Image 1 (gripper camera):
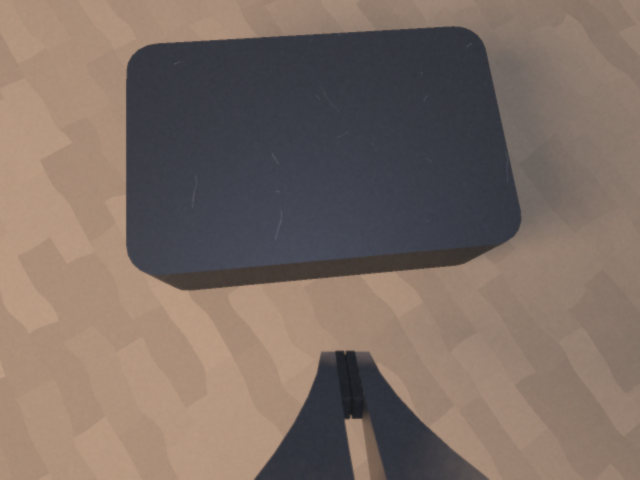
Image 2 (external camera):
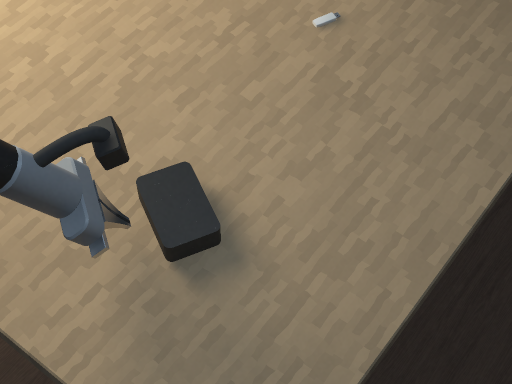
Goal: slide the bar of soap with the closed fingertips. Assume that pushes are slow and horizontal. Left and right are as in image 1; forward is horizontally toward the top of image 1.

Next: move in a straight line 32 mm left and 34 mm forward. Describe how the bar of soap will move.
It slides, and turns clockwise by about 20° (seen from above).
